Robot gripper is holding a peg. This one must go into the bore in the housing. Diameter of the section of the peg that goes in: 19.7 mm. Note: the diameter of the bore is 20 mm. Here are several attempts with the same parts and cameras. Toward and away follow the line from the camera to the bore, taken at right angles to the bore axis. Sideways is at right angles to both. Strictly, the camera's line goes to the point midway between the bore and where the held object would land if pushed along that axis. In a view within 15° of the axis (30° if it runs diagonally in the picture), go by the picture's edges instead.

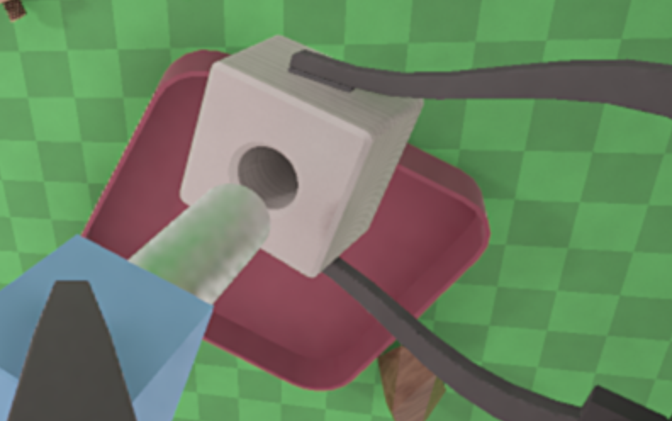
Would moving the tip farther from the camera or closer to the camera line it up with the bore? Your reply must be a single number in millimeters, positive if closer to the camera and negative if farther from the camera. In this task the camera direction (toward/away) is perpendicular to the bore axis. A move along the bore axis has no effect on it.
-5
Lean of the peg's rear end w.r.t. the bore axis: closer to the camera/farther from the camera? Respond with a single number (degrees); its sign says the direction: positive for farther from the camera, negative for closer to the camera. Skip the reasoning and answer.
-11
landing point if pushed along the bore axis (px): (284, 183)
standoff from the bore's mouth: 26 mm

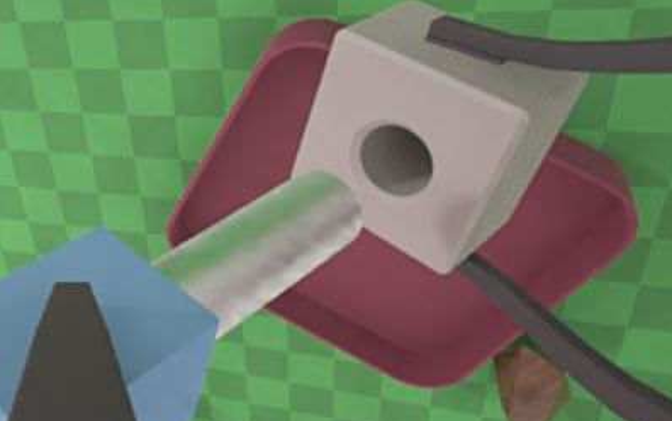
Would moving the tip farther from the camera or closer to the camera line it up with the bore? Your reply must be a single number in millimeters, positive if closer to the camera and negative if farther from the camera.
0
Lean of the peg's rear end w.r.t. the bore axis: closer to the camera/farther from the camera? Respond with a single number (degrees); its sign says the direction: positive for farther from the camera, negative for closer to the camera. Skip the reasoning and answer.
0
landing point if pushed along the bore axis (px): (391, 163)
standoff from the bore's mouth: 30 mm

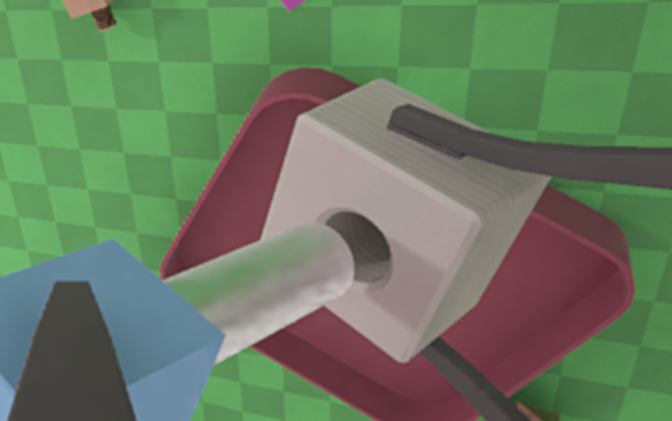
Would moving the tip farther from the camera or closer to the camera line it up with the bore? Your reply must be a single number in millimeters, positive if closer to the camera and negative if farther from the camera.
-2
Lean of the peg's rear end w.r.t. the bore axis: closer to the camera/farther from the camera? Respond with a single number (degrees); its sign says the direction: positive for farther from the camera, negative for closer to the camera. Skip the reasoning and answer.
-9
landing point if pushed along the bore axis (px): (350, 240)
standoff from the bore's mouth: 13 mm

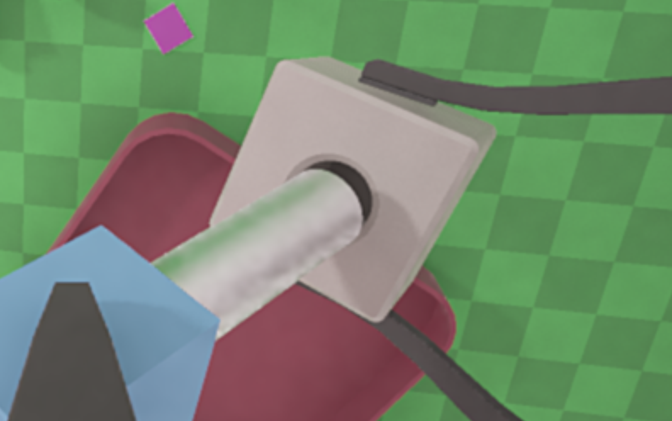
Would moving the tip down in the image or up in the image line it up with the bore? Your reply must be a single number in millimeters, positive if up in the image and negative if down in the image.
0
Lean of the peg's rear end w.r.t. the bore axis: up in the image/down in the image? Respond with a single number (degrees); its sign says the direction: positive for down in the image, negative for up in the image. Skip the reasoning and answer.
14
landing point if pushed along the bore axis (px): (336, 200)
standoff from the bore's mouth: 9 mm

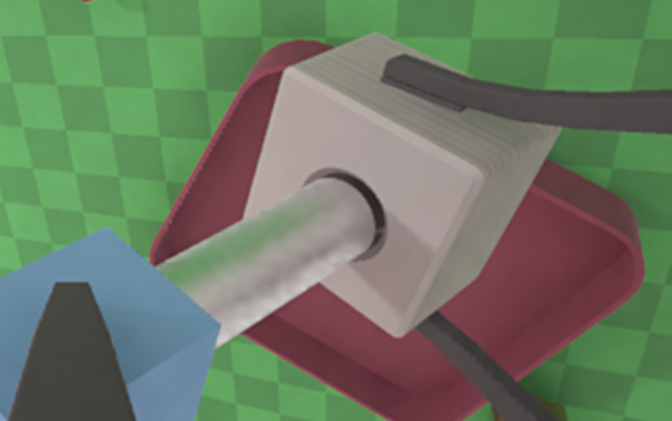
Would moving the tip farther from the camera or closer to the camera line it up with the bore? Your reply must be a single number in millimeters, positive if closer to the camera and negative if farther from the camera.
0
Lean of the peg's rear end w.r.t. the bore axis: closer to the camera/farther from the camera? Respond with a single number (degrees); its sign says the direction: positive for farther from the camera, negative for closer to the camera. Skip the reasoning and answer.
0
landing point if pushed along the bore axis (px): (341, 214)
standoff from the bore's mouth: 1 mm

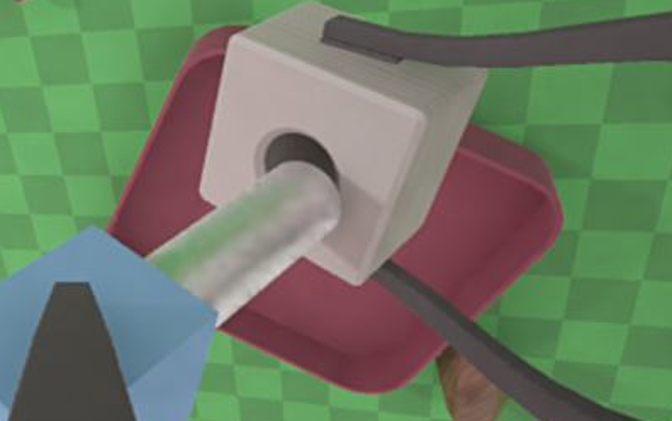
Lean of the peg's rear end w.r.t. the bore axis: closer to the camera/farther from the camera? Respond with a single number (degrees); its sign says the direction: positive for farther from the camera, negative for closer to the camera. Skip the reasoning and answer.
0
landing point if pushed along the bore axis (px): (311, 193)
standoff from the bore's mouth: 3 mm

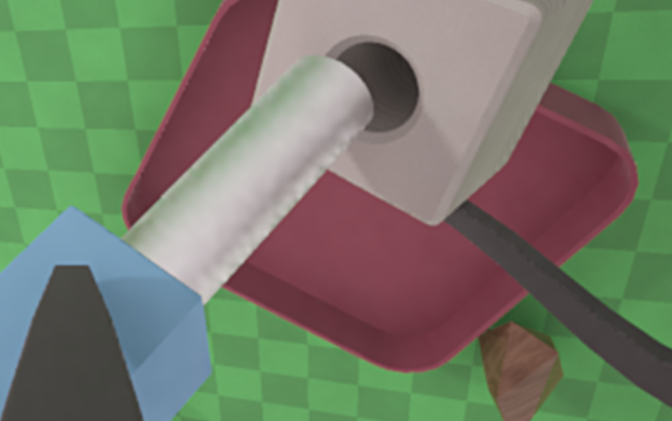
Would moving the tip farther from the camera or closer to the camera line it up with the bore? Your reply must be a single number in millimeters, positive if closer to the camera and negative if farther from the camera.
4
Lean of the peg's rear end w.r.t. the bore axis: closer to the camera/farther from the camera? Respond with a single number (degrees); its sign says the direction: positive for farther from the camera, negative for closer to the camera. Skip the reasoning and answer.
17
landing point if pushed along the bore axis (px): (345, 84)
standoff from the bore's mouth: 5 mm
